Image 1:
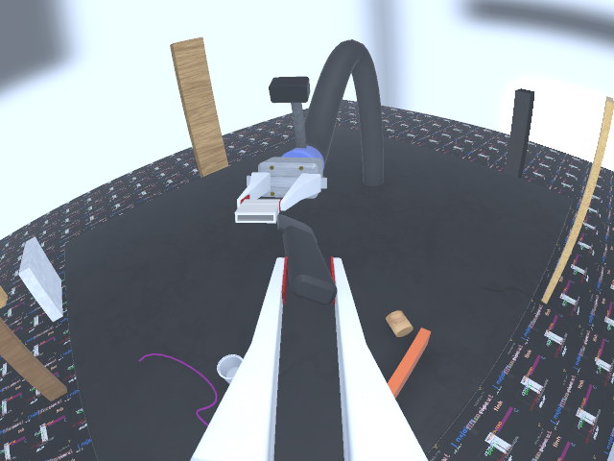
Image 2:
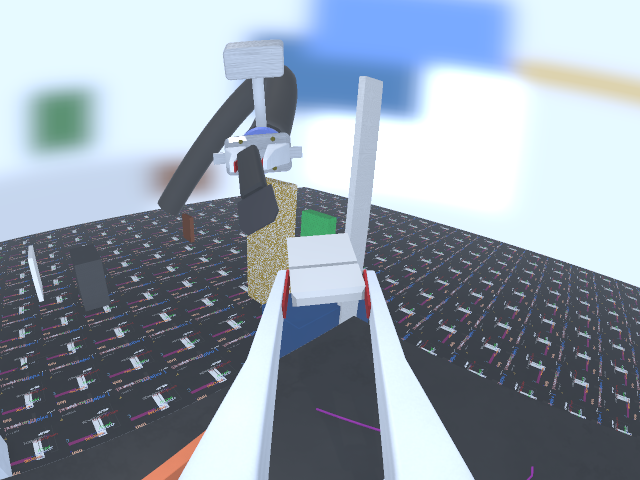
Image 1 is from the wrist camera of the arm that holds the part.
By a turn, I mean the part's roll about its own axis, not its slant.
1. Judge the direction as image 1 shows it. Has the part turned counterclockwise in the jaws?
No
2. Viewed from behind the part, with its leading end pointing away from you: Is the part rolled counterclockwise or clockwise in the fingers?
Clockwise
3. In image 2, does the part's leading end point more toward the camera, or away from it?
Toward
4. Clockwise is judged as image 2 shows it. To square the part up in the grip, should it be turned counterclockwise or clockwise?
Clockwise
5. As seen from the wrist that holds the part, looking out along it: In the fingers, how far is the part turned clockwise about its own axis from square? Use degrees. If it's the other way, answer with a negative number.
24
